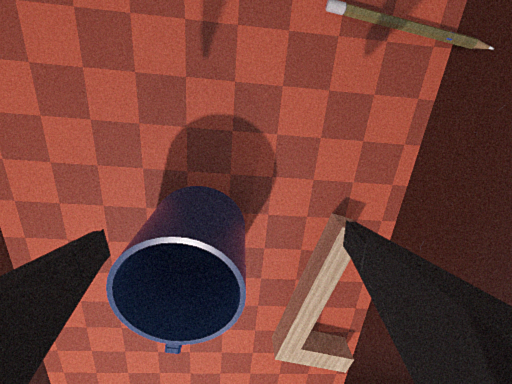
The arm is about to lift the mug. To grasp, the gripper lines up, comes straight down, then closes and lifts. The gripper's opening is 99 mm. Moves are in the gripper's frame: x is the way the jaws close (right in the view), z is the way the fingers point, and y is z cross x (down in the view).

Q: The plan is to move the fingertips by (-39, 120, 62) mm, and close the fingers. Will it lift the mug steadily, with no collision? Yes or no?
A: Yes
